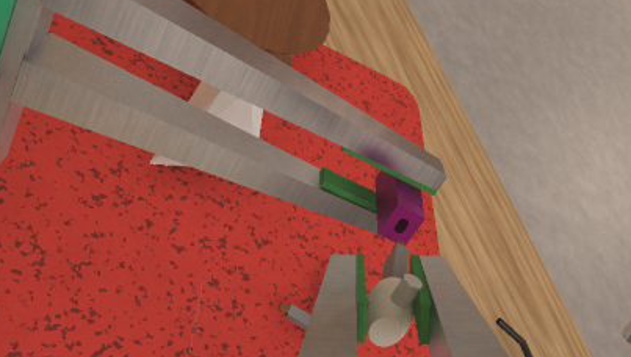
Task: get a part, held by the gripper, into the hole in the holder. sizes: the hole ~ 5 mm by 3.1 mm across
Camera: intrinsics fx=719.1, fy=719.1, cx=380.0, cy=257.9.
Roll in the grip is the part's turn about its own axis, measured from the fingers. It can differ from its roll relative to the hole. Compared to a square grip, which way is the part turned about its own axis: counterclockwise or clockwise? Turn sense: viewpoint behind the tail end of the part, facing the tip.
clockwise
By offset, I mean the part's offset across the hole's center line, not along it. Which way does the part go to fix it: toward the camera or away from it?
Away from the camera, 3 mm.
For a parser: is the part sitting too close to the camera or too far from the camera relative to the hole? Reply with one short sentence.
It is too close to the camera.
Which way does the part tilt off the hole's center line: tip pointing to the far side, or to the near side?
far side
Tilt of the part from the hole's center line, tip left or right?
right
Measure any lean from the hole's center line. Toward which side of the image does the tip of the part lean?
Right
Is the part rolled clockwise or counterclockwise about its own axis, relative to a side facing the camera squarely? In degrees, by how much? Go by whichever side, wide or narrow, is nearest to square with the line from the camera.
Unclear from this view: somewhere between 41° clockwise and 13° clockwise. I'd look again from closer, or from another side.
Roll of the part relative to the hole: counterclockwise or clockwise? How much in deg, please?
Unclear from this view: somewhere between 4° clockwise and 23° counterclockwise. A closer look or another angle would help.
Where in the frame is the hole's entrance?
(401, 226)
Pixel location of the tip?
(398, 247)
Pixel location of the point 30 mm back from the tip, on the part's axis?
(388, 308)
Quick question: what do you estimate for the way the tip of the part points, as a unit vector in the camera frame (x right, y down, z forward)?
[0.09, -0.48, 0.87]
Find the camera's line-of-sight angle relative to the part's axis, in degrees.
28°
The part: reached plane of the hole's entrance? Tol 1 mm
no
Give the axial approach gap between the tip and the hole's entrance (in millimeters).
15 mm
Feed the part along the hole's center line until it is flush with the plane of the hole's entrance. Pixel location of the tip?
(395, 218)
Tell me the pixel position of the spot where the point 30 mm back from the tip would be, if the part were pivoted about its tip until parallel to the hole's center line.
(404, 317)
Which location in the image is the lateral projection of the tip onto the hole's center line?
(404, 254)
